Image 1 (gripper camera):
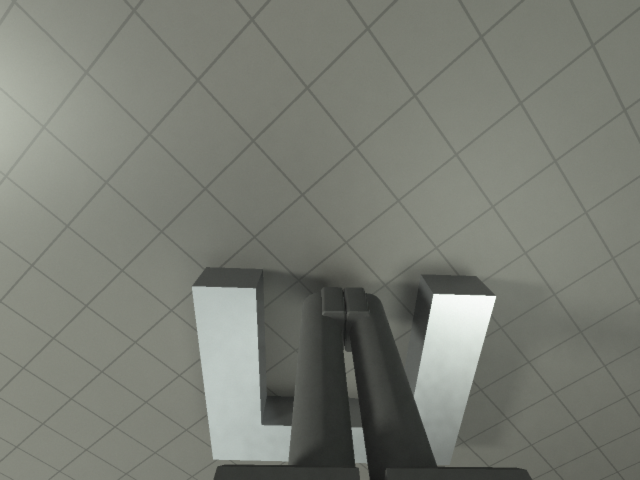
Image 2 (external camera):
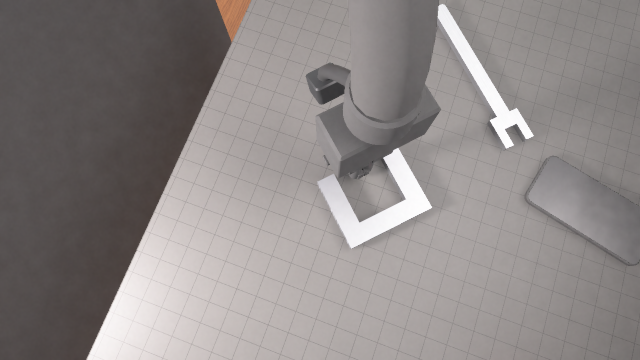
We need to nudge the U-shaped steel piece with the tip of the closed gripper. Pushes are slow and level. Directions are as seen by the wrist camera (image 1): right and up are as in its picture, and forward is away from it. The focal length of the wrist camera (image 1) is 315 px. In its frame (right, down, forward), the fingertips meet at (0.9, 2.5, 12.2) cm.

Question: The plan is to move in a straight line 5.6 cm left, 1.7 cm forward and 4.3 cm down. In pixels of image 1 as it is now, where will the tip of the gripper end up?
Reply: (211, 396)

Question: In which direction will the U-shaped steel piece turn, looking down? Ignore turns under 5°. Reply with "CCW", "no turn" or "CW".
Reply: CCW

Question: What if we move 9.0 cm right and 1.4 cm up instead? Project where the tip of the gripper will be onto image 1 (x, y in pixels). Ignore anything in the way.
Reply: (575, 270)

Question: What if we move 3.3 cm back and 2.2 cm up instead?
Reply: (350, 252)
